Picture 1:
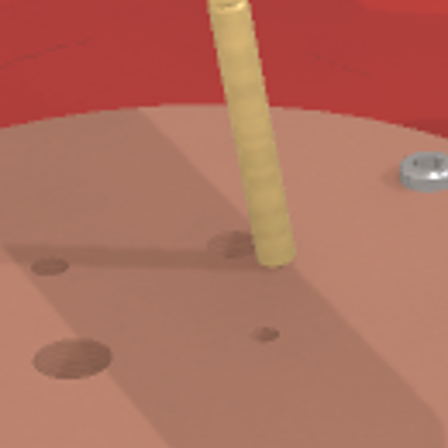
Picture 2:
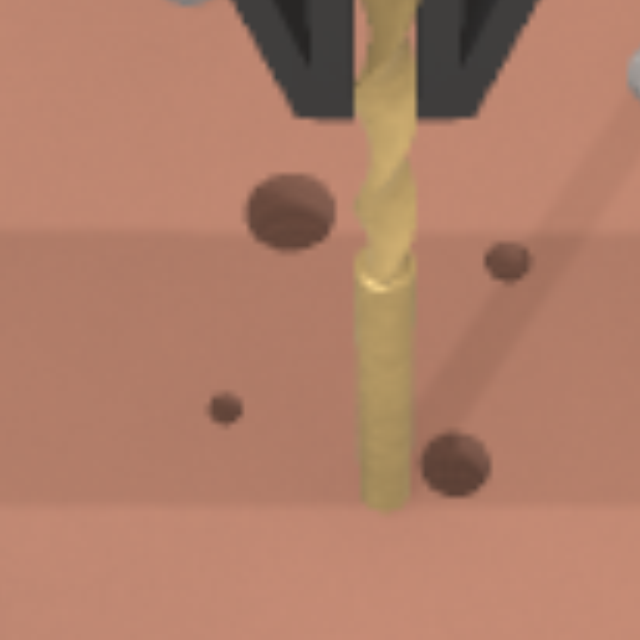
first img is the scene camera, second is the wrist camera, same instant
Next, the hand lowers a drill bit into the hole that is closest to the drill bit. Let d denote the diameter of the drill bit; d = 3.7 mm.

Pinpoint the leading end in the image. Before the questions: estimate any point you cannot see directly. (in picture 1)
(277, 259)
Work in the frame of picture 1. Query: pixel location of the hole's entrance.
(233, 244)
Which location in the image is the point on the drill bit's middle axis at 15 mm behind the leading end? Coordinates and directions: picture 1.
(251, 123)
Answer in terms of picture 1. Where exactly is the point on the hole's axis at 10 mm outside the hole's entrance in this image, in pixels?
(228, 151)
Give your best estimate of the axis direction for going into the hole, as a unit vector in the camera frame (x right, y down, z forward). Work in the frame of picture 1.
[0.05, 0.90, 0.42]
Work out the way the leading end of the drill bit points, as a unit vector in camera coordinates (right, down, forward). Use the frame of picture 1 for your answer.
[0.17, 0.87, 0.47]
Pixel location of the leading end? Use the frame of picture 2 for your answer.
(385, 491)
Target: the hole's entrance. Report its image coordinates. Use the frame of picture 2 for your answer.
(455, 464)
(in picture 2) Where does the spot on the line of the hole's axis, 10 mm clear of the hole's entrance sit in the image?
(461, 409)
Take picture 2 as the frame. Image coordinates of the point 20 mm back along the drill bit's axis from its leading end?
(385, 339)
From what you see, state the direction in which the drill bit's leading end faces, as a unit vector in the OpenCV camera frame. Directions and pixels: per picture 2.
[0.00, 0.58, 0.82]
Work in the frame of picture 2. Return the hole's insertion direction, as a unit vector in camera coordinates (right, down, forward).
[-0.01, 0.46, 0.89]
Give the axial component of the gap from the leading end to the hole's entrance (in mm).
0.3 mm
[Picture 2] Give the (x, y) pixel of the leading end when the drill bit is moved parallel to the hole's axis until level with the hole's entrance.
(385, 493)
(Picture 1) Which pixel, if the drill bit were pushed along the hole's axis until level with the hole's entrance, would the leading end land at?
(277, 262)
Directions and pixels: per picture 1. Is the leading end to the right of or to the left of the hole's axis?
Right
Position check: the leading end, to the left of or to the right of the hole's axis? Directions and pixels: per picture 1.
Right
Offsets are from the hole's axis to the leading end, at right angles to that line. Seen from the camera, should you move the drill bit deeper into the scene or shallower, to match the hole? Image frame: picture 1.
Deeper
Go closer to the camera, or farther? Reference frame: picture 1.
Farther.
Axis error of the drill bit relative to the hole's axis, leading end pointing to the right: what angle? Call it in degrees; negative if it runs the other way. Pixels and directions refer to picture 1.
7
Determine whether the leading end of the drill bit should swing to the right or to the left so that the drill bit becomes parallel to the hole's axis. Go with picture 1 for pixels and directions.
Left
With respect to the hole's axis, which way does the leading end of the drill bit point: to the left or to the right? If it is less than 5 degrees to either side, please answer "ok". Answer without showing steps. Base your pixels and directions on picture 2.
ok
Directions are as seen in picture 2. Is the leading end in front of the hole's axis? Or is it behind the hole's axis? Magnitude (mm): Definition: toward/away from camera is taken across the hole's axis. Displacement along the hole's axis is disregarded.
In front, 2.6 mm
